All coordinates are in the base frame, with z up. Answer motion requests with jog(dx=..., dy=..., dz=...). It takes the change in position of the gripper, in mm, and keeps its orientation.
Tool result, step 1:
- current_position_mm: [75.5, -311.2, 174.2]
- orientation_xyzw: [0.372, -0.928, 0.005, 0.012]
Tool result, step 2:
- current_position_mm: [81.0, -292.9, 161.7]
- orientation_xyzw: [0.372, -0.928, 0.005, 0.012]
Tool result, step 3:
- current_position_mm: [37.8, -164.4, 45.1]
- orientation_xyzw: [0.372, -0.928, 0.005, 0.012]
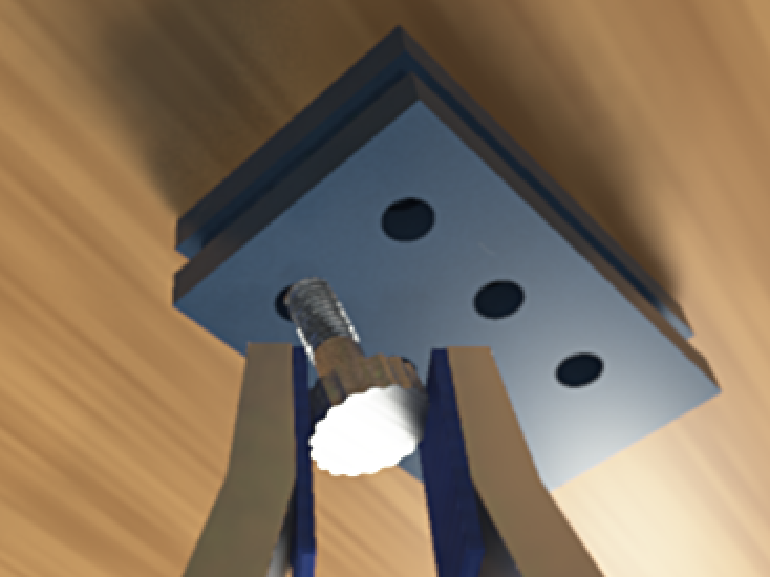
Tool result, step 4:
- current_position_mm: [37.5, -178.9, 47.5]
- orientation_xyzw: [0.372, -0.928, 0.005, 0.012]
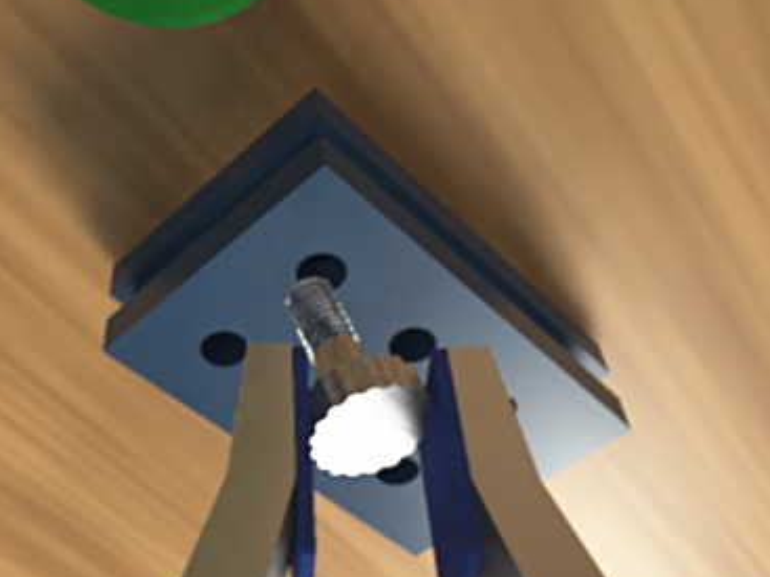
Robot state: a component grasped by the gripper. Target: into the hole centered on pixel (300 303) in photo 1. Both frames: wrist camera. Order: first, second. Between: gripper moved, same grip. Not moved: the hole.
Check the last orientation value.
[0.372, -0.928, 0.005, 0.012]
